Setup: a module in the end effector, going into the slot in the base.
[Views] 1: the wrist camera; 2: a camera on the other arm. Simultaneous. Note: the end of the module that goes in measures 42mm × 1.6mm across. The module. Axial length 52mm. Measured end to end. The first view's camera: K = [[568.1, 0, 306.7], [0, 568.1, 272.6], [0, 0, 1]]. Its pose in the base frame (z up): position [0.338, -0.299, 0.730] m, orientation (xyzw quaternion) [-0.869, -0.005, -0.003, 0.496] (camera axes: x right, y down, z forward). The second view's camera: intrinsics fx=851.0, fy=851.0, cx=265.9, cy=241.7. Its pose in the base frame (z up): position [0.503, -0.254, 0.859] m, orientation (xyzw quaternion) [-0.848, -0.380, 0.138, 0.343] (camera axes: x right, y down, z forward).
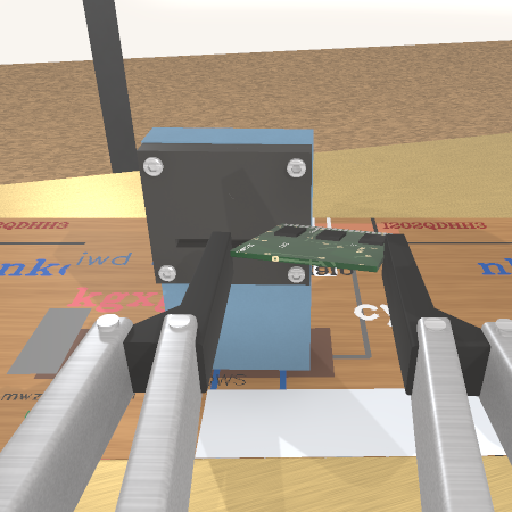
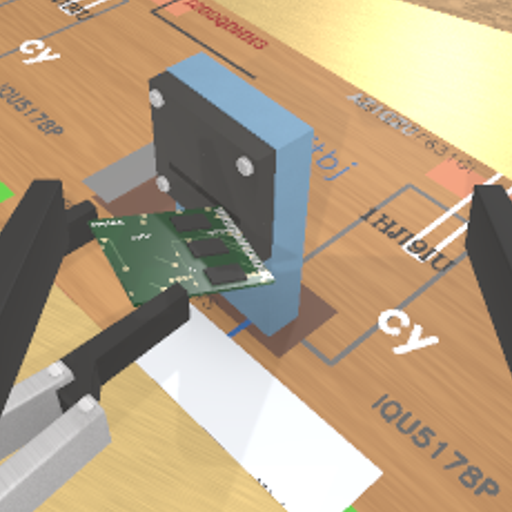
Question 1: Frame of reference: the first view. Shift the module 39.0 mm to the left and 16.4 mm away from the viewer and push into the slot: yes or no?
No. Swing the module's rear end 16° to the right and 15° away from the viewer, pivoting on its leading end. Then make that move, and push it straight in.
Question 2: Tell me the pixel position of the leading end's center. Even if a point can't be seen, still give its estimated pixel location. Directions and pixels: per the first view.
[338, 230]
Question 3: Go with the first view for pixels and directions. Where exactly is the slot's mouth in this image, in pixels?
[232, 243]
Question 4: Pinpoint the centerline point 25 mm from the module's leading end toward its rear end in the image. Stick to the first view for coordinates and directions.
[322, 243]
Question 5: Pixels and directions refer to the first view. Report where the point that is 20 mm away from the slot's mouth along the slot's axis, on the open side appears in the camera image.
[225, 269]
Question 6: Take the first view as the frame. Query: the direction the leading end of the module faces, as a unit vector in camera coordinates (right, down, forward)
[0.25, -0.23, 0.94]
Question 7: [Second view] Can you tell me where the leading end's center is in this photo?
[247, 243]
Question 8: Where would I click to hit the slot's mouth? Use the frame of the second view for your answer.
[203, 193]
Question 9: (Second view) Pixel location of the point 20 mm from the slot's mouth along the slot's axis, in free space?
[163, 216]
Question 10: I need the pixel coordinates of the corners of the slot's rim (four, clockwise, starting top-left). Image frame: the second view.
[169, 161], [240, 219], [240, 226], [169, 168]
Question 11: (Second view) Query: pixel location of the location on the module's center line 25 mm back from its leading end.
[183, 251]
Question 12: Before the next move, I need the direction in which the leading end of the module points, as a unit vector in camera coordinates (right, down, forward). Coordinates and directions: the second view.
[0.85, -0.12, 0.52]
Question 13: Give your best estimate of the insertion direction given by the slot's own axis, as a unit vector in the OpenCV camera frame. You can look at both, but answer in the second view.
[0.74, -0.48, 0.48]
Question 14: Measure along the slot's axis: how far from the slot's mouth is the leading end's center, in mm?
13.1 mm
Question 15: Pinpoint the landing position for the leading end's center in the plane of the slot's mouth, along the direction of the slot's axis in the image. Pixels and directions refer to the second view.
[274, 225]
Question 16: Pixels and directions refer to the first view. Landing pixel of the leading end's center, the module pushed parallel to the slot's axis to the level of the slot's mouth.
[337, 215]
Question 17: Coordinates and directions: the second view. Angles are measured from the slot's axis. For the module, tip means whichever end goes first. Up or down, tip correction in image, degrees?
Up 21°
